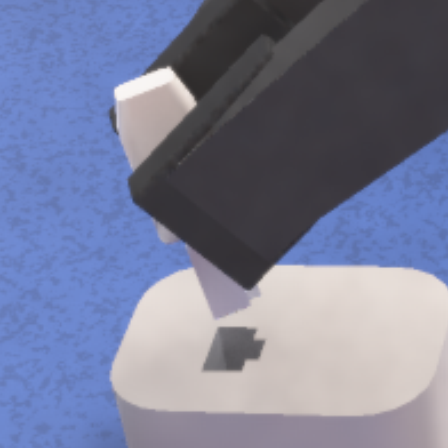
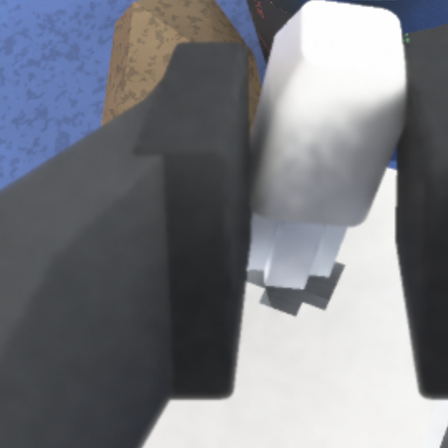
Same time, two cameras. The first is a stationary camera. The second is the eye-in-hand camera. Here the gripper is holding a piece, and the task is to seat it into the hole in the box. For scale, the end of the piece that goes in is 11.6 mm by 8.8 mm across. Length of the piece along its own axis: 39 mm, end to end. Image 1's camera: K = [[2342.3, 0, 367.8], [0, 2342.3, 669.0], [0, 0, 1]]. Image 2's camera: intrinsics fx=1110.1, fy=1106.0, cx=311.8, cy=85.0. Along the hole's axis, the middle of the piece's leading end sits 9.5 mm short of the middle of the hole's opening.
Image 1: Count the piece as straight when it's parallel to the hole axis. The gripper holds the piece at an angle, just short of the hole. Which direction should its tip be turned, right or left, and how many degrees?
Left, 10 degrees
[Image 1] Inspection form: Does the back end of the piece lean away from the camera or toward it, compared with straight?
The back end leans 17° away from the camera.
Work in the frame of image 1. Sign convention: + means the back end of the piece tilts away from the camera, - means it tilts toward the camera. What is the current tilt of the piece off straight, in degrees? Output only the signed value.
+17
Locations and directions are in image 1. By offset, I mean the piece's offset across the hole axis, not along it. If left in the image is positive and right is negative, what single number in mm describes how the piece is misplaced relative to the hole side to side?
-1.5 mm
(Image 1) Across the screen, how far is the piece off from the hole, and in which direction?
1.5 mm to the right
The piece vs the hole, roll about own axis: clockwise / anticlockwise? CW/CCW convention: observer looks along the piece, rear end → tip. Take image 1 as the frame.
Anticlockwise
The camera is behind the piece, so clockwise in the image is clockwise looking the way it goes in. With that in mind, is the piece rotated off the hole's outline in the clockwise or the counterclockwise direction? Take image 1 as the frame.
It's rotated off in the counterclockwise direction.
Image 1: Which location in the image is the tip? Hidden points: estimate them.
(229, 303)
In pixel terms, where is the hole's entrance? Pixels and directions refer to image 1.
(229, 349)
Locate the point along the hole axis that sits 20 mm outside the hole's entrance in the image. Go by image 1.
(210, 252)
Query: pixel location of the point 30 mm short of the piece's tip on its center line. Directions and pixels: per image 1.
(164, 137)
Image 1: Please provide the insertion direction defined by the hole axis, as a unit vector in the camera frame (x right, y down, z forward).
[0.12, 0.70, 0.71]
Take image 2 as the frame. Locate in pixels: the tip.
(283, 251)
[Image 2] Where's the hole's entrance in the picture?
(294, 272)
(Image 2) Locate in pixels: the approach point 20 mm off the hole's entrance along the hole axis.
(276, 202)
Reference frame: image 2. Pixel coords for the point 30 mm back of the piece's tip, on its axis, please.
(333, 95)
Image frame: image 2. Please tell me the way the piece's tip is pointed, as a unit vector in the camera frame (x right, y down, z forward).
[-0.20, 0.67, 0.71]
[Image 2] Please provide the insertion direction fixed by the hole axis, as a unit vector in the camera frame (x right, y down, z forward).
[0.10, 0.57, 0.82]
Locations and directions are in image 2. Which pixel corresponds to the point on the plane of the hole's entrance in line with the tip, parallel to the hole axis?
(292, 283)
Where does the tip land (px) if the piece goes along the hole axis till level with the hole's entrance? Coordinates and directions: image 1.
(238, 348)
